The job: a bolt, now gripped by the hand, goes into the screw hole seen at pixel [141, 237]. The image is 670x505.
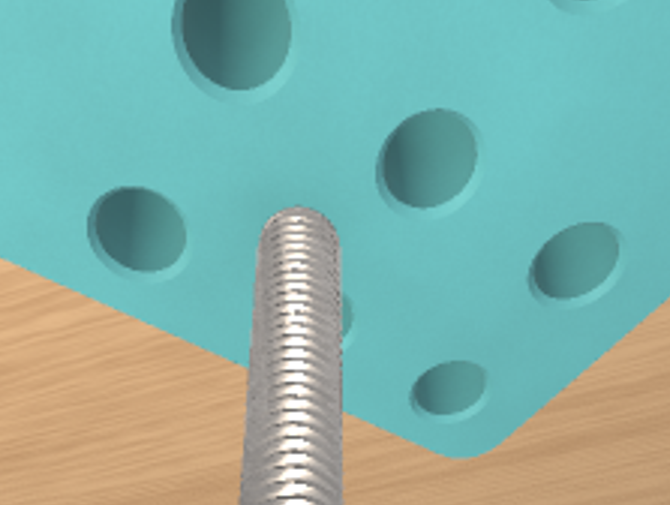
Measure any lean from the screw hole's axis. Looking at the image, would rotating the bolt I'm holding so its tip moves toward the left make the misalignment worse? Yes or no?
No

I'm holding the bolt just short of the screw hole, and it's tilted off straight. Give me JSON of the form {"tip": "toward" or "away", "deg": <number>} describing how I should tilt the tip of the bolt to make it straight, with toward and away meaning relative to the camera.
{"tip": "toward", "deg": 6}

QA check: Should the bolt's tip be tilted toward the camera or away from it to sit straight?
The tip should be tilted 6° toward the camera.

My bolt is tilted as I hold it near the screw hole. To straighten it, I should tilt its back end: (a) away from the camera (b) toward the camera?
a

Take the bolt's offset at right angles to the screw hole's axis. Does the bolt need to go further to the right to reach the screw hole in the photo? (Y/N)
N

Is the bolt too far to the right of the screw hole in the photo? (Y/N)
Y

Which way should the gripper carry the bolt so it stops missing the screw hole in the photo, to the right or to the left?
It should carry it to the left.
